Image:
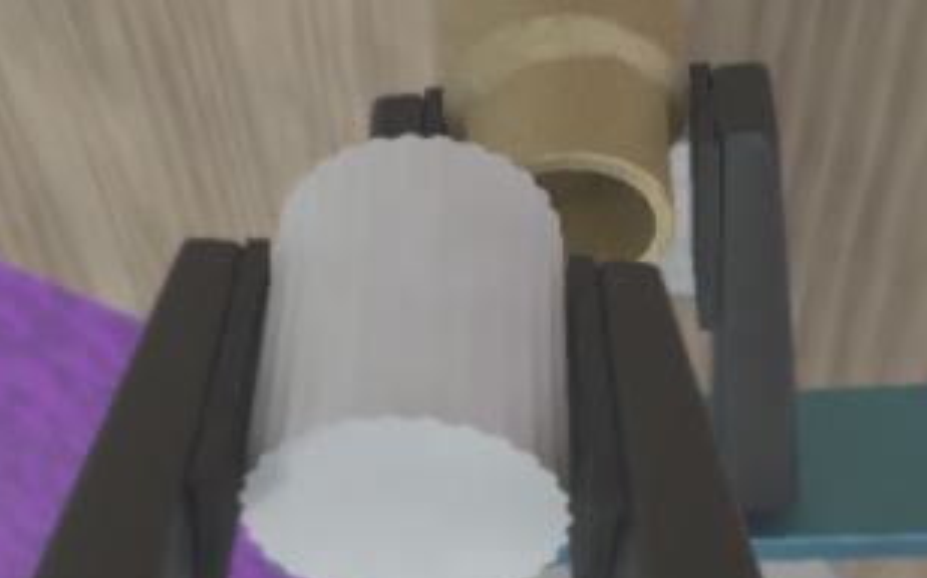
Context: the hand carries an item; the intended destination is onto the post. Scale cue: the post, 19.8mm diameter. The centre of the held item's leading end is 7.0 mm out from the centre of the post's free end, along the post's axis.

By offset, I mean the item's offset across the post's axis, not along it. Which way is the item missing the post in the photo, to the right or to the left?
It's missing it to the left.
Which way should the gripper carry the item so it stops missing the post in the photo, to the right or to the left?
It should carry it to the right.
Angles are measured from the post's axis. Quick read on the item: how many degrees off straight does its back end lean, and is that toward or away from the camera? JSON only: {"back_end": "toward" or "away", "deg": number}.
{"back_end": "toward", "deg": 3}
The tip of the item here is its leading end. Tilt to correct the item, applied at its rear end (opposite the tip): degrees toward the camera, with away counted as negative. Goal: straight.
-3°
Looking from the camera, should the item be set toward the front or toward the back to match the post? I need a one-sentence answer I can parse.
It should be set toward the back.
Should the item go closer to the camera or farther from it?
Farther
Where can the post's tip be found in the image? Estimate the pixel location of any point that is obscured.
(569, 229)
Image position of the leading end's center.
(419, 241)
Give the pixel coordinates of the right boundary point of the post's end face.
(675, 230)
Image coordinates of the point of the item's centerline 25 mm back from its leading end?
(406, 468)
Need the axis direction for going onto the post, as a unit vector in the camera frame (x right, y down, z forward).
[0.08, -0.77, 0.63]
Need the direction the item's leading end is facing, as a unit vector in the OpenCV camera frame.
[0.08, -0.73, 0.67]
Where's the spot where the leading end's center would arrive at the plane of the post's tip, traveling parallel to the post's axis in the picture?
(422, 185)
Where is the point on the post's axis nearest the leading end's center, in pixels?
(570, 285)
